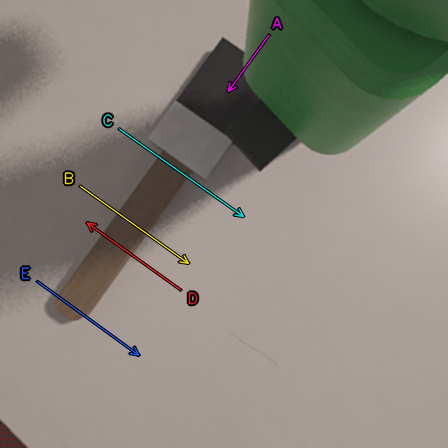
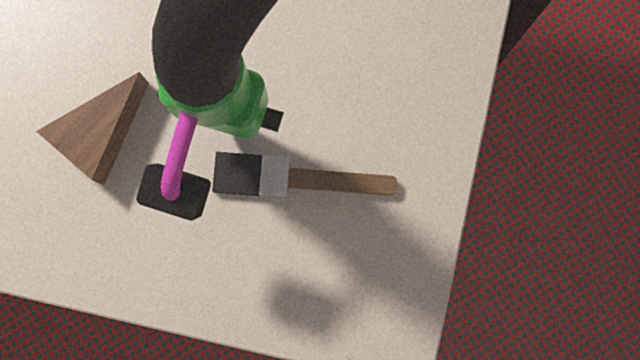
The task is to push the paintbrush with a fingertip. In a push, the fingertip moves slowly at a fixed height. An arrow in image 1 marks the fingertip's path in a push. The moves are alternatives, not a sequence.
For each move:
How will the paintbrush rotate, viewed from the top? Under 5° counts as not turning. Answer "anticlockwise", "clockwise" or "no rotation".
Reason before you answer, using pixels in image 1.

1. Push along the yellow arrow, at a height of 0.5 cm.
Center of mass: [175, 164]
Path: [80, 186] to [188, 263]
Looking along the push, its line passes 4.1 cm right of the center of mass.
Pushing on the right turns it counterclockwise.
Answer: anticlockwise

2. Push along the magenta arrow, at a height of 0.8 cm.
Center of mass: [175, 164]
Path: [269, 34] to [228, 91]
The line of the push goes through the center of mass.
That leaves almost no lever to turn it.
Answer: no rotation
